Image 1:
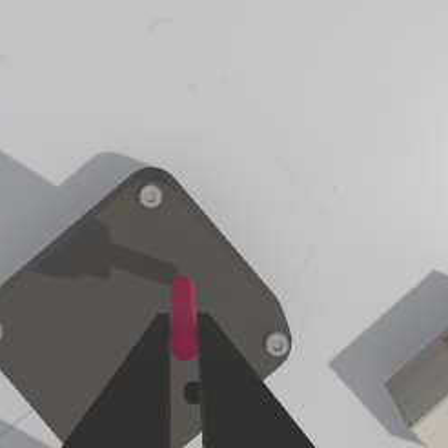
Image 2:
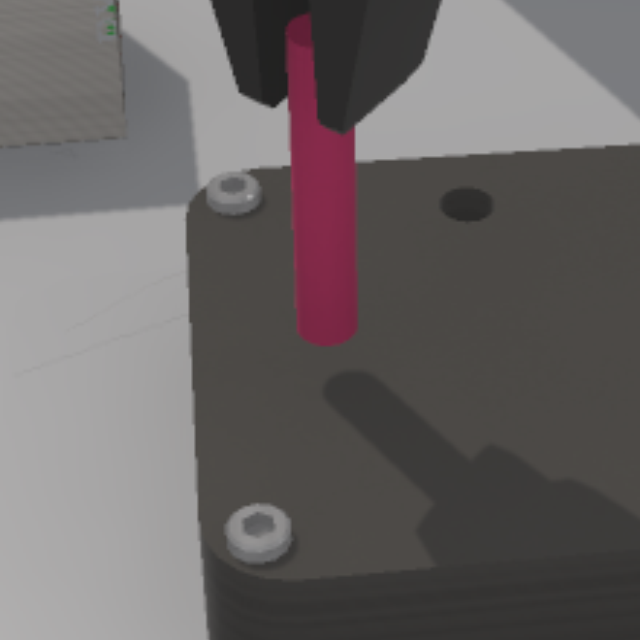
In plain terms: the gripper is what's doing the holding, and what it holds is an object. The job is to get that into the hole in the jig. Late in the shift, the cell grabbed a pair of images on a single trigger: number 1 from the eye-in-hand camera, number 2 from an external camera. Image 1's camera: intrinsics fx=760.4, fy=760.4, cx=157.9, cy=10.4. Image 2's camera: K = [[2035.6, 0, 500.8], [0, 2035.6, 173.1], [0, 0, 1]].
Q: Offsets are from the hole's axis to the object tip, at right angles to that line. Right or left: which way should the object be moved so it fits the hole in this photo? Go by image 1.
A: right
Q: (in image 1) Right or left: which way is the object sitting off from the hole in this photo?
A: left
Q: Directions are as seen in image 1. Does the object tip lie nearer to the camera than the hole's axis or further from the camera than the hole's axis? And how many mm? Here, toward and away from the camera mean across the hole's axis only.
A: 31.2 mm nearer
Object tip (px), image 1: [182, 286]
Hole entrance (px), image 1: [193, 392]
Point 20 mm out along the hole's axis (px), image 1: [195, 434]
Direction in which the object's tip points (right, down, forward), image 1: [0.02, -0.01, 1.00]
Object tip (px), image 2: [327, 325]
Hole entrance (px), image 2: [467, 204]
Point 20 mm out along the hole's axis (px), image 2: [471, 57]
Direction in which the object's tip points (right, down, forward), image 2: [-0.03, 0.80, 0.59]
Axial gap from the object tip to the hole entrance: 5.7 mm
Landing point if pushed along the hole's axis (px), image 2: [328, 368]
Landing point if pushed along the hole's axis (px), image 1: [182, 278]
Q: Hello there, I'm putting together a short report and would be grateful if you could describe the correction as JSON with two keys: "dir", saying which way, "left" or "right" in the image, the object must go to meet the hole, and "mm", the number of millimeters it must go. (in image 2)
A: {"dir": "right", "mm": 14.8}
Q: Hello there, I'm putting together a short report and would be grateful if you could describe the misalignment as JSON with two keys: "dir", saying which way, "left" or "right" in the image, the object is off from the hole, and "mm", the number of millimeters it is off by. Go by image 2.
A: {"dir": "left", "mm": 14.8}
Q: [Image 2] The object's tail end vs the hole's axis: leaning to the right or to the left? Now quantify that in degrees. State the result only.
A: 0°
